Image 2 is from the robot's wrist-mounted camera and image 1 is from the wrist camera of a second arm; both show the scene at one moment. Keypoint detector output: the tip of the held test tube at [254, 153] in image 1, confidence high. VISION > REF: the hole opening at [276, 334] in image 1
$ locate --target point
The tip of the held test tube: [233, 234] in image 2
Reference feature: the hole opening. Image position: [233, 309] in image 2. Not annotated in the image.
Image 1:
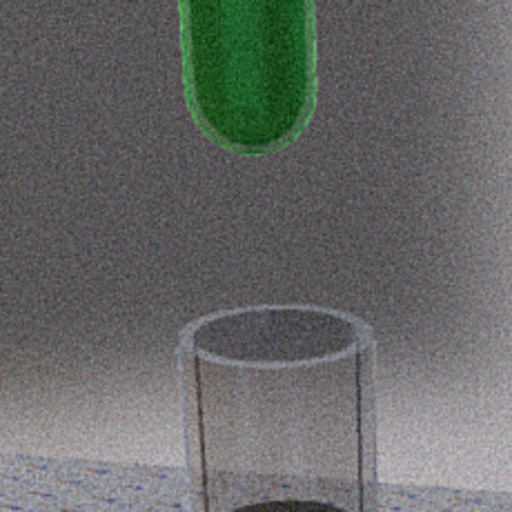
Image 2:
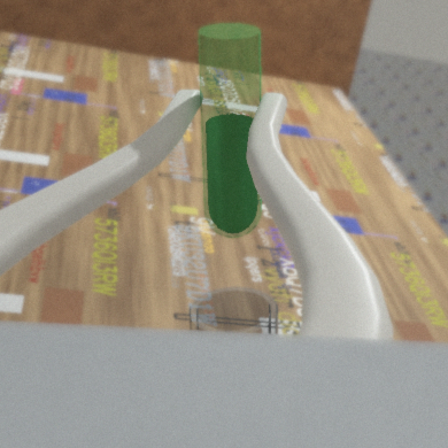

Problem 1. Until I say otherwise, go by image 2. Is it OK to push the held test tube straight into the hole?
Not yet. Shift the held test tube 1 mm closer to the camera. Then guide it straight in.
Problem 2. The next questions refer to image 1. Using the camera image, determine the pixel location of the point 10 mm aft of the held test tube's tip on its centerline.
[248, 34]
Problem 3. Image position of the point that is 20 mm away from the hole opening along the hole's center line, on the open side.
[266, 112]
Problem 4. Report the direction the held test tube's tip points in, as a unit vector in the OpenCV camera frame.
[-0.01, 0.89, 0.45]
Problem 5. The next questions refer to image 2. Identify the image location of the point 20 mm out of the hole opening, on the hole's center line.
[231, 221]
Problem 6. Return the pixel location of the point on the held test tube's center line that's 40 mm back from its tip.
[229, 38]
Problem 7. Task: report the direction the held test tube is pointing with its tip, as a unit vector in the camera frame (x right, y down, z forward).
[-0.02, 0.93, 0.37]
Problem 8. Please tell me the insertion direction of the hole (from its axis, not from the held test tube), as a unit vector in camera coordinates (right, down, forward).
[-0.02, 0.93, 0.37]
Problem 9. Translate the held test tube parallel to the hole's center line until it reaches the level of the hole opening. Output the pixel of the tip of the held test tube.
[235, 305]
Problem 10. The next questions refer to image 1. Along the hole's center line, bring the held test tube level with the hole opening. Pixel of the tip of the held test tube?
[262, 332]
